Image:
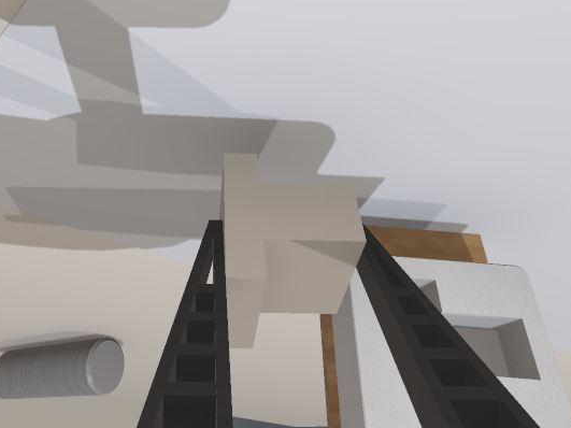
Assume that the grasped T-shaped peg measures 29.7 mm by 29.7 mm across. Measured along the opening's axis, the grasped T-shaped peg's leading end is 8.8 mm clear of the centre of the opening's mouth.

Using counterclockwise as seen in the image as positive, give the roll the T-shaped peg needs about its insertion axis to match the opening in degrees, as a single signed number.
-3

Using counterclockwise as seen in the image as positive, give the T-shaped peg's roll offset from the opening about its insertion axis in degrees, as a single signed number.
3

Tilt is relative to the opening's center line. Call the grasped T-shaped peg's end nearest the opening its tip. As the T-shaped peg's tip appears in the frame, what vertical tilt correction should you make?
Tip tilted up

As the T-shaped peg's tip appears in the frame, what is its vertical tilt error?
Tip tilted down

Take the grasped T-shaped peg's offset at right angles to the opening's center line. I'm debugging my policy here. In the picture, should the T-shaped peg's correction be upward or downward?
Downward

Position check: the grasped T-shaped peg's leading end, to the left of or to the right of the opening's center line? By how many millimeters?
left, 53 mm

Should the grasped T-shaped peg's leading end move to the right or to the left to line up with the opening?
right

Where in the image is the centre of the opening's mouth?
(474, 343)

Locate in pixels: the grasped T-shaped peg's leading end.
(275, 285)

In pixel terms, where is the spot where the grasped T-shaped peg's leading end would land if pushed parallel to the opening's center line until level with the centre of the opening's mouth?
(271, 294)
